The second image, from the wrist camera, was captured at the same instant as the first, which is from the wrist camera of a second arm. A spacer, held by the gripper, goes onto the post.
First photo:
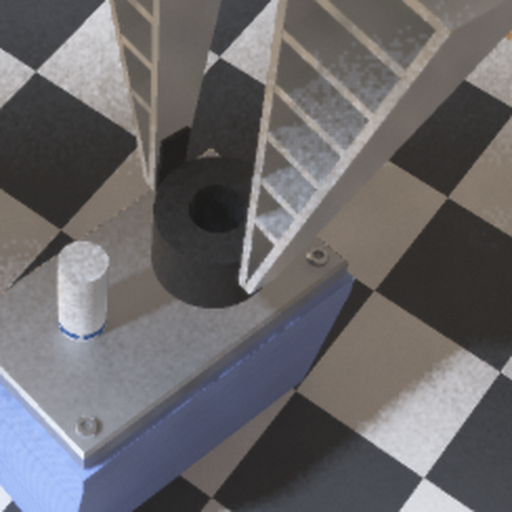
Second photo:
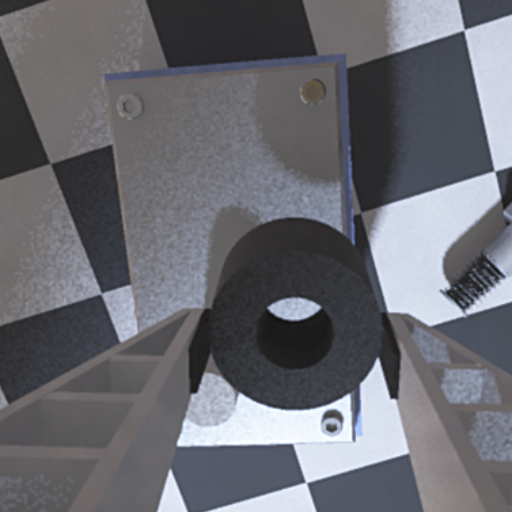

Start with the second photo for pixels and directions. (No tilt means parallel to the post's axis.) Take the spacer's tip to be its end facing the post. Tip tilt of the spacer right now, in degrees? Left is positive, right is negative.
+4°
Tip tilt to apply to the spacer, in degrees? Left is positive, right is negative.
-4°
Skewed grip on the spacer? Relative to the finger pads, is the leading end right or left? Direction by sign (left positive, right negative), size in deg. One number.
1
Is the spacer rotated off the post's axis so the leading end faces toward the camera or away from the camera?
toward
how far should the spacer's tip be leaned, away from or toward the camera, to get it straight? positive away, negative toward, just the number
+3°
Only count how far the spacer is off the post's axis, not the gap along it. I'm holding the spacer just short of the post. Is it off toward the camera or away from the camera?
It's off toward the camera.
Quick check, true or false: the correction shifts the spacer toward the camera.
False
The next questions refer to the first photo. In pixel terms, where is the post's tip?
(82, 261)
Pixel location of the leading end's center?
(211, 256)
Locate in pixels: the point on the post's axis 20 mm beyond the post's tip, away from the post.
(83, 207)
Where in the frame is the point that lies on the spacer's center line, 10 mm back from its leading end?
(214, 233)
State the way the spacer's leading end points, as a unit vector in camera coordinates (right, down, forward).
[0.11, 0.44, 0.89]
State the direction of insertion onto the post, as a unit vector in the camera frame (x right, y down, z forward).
[0.08, 0.51, 0.85]
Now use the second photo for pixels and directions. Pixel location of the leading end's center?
(293, 289)
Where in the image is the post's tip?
(206, 400)
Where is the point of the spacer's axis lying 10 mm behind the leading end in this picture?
(294, 310)
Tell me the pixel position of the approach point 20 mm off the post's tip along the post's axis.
(186, 452)
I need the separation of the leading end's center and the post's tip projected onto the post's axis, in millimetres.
1.4
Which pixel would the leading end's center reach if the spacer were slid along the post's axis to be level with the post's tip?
(294, 286)
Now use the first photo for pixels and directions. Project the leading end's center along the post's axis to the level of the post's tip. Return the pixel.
(211, 260)
